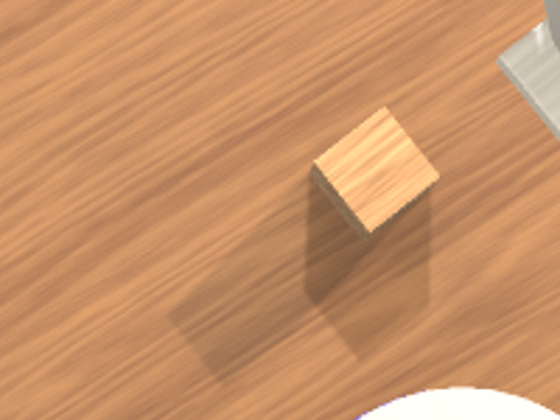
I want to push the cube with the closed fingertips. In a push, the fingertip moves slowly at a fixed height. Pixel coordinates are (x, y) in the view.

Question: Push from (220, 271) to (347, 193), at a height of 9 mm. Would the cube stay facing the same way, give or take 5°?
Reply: Yes
